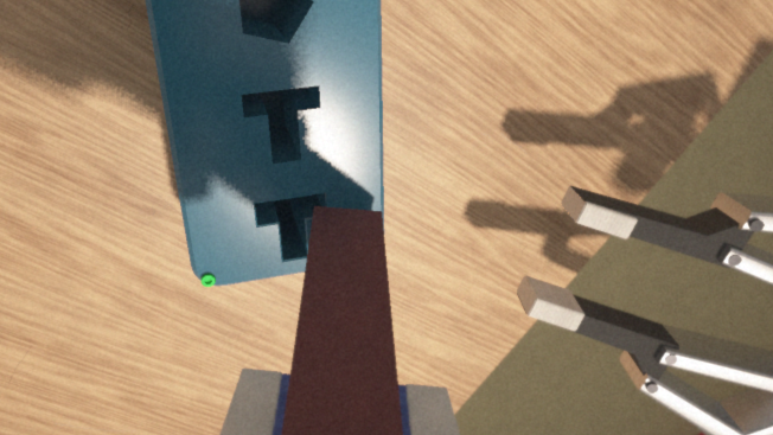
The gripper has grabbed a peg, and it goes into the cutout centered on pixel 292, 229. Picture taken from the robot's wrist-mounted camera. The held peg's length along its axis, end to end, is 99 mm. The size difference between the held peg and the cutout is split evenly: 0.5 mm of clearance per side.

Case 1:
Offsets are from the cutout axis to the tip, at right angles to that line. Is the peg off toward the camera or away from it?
away
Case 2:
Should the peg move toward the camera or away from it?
toward
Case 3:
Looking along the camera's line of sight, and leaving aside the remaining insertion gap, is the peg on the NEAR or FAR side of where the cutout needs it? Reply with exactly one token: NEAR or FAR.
FAR
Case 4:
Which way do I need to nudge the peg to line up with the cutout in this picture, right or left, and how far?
Left, 16.7 mm
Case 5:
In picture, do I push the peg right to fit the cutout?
No
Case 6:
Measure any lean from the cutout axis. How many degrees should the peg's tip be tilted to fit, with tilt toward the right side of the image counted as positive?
-14.6°
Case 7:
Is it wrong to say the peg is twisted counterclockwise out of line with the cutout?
Yes
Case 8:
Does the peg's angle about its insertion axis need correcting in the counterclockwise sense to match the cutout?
Yes.
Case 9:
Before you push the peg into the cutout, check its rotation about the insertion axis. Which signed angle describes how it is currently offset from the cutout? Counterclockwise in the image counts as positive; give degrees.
-6.2°
